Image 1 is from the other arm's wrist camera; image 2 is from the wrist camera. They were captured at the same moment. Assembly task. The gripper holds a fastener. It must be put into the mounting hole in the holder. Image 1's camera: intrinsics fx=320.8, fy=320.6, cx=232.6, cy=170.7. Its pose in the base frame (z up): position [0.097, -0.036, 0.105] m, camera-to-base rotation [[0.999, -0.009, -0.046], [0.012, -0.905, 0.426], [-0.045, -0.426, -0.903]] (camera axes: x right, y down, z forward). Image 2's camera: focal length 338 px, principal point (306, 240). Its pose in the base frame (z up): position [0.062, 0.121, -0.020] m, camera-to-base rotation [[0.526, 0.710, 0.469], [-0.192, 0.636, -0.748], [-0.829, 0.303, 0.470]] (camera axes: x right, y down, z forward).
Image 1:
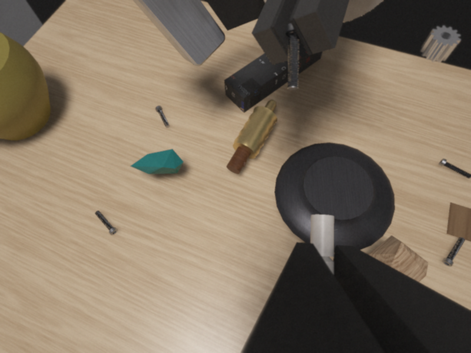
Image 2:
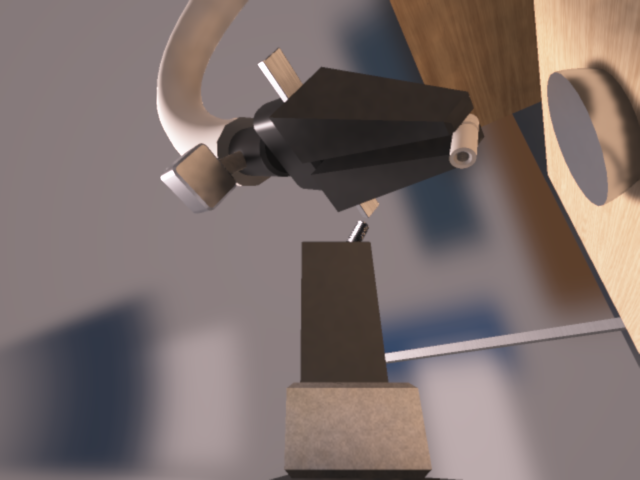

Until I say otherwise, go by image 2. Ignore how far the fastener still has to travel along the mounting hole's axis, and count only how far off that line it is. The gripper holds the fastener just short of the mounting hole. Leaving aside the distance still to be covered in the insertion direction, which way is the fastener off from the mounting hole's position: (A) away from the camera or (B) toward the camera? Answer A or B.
B
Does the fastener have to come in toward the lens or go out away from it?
out
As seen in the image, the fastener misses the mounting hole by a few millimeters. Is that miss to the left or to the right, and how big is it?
To the left, 25 mm
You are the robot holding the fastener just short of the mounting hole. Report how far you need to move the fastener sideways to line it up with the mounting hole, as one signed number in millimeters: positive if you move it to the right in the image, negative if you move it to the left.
+25 mm
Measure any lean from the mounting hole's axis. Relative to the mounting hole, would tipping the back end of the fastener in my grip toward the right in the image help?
Yes
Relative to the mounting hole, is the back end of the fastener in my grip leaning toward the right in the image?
No
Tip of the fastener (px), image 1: (292, 88)
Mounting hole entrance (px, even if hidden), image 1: (322, 215)
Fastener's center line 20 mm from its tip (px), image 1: (293, 34)
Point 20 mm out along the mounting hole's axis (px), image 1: (322, 166)
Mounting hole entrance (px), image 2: (462, 158)
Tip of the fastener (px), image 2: (362, 225)
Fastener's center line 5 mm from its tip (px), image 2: (355, 237)
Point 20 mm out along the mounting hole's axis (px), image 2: (458, 195)
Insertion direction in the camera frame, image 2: [0.34, -0.73, 0.59]
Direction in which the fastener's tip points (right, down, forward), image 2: [0.48, -0.73, 0.49]
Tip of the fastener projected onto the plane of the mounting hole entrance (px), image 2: (390, 141)
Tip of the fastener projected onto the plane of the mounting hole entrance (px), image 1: (289, 207)
